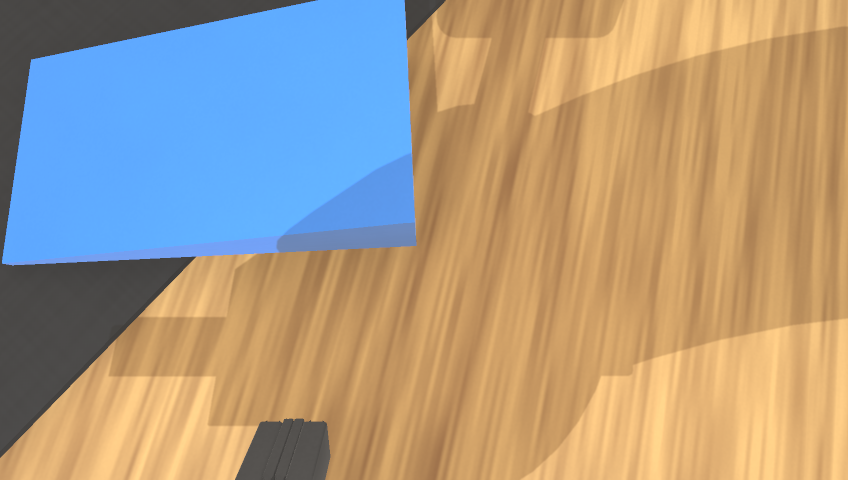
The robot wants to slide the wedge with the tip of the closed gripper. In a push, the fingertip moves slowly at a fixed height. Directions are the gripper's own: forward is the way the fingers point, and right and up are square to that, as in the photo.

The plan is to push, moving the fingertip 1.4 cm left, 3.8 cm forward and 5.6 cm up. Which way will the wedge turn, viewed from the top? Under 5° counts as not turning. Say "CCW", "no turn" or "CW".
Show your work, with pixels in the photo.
The push goes from [297, 436] to [256, 144].
In the photo, it goes mostly up.
The center of mass is at [259, 136]. Projected to the push's height, it's at [255, 131].
The push's line passes through the center of mass.
Pushing up, through the center of mass, slides it with almost no turn.
Answer: no turn
